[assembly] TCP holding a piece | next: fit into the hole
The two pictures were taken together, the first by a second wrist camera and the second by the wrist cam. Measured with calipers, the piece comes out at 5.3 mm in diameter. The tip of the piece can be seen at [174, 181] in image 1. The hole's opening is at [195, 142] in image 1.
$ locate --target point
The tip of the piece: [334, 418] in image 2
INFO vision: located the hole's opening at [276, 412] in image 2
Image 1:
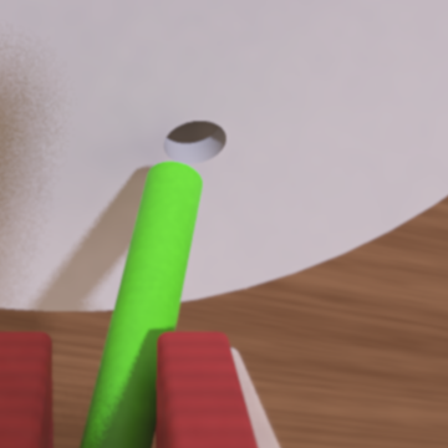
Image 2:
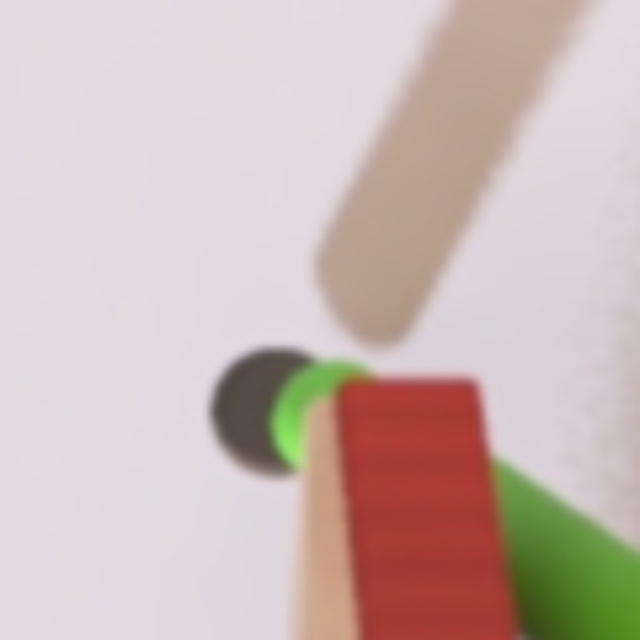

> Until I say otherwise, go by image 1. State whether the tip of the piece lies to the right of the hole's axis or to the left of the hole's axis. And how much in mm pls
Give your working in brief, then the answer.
Tip at [174, 181], hole at [195, 142]
Gap along the axis ≈ 4.2 mm
Pushed straight in, it lands at [168, 148]
Its miss has a component of 27.1 px left
Scale that way ≈ 10.44 px/mm
Offset = 27.1 / 10.44 = 2.6 mm
Answer: 2.6 mm left
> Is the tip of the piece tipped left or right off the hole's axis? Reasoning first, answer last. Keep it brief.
Tip at [174, 181]
20 mm back along its center line: [135, 360]
If it were straight, that would be at [209, 368]
The difference has a component of 71.5 px left
At about 12.45 px/mm, that's 71.5 / 12.45 = 5.7 mm
Its tail end leans asin(5.7 / 20) = 17° that way, so its tip points right
Answer: Right
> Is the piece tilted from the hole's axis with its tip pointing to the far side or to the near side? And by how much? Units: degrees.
5 deg to the far side
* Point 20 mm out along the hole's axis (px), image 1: [232, 318]
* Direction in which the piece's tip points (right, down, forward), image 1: [0.21, -0.72, 0.67]
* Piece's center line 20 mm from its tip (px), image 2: [488, 530]
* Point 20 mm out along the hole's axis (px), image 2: [270, 508]
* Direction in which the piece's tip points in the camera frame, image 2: [-0.21, -0.17, 0.96]
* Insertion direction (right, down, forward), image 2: [0.10, -0.15, 0.98]
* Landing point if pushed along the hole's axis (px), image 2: [334, 400]
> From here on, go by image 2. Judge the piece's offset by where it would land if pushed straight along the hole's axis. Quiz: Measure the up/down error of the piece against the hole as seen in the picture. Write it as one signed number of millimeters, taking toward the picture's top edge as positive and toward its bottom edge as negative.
+0.6 mm
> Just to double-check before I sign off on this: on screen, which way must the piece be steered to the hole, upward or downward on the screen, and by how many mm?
Downward, 0.6 mm
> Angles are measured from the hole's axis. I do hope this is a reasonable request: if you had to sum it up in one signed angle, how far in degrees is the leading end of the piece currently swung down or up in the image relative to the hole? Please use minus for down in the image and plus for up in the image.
+2°
